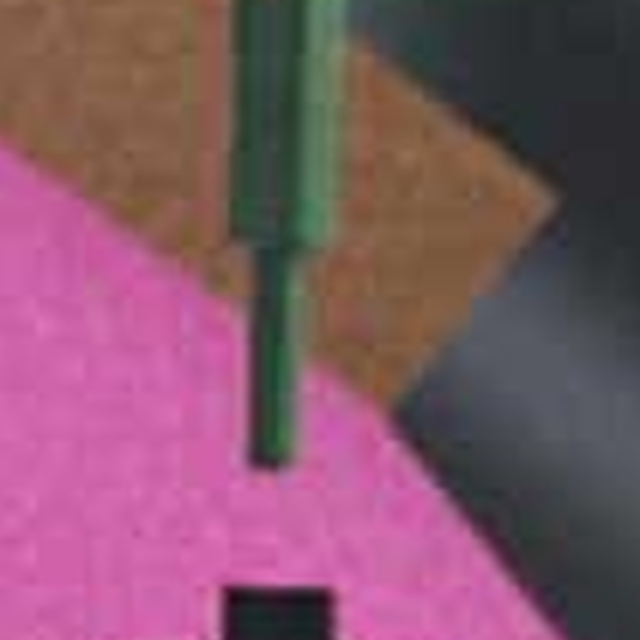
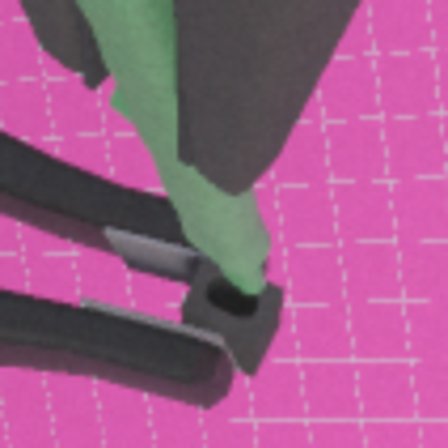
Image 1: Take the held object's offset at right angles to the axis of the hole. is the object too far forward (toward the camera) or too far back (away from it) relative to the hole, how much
too far back, 1.0 mm
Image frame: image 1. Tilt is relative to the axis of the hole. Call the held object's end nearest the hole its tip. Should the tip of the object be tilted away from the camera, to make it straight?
No
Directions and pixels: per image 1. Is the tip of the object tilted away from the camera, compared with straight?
Yes
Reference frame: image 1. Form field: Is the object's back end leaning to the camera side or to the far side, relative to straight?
The back end leans 8° to the camera side.
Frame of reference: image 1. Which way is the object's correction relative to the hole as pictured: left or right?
Right
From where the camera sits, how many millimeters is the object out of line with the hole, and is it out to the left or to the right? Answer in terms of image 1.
1.2 mm, to the left
